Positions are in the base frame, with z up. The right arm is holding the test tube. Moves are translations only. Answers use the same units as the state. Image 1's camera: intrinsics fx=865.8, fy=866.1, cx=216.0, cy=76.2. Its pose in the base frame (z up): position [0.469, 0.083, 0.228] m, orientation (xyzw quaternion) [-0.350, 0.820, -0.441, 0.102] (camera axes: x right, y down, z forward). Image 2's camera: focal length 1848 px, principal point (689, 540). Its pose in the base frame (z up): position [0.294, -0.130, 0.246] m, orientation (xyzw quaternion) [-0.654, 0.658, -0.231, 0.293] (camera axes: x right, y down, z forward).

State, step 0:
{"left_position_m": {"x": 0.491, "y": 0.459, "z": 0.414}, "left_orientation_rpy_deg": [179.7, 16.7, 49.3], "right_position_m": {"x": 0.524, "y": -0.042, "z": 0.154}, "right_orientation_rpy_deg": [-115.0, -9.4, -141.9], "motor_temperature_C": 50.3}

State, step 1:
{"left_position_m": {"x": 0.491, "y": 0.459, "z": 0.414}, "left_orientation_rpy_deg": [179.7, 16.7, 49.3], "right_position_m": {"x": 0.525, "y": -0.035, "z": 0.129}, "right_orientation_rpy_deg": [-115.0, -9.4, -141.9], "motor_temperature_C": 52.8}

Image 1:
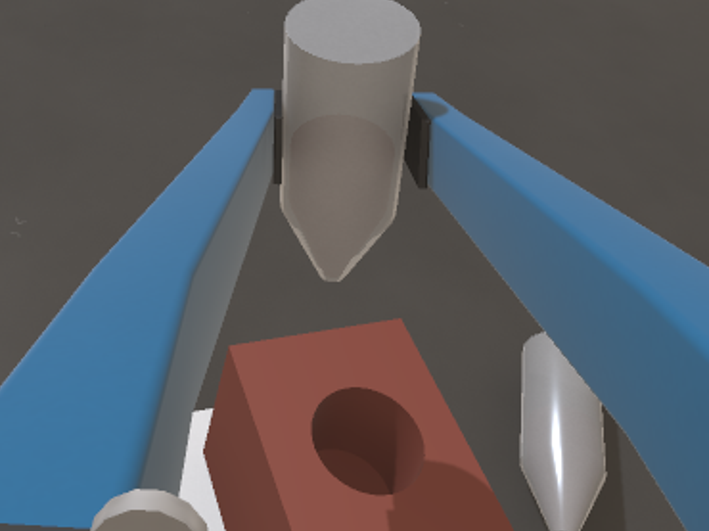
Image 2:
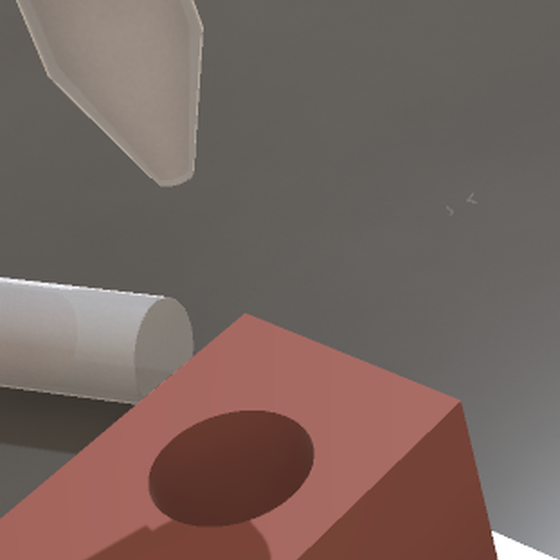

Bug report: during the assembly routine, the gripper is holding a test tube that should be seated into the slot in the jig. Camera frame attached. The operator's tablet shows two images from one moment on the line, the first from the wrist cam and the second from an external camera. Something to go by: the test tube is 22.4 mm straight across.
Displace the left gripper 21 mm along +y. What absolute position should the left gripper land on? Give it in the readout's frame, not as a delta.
{"x": 0.491, "y": 0.480, "z": 0.414}

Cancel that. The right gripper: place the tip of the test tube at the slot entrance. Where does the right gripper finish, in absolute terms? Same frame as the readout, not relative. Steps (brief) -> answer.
Now at {"x": 0.525, "y": -0.035, "z": 0.129}
Move by {"x": -0.020, "y": -0.002, "z": -0.040}
x: 0.525 - 0.020 = 0.505
y: -0.035 - 0.002 = -0.037
z: 0.129 - 0.040 = 0.089
Answer: {"x": 0.505, "y": -0.037, "z": 0.089}
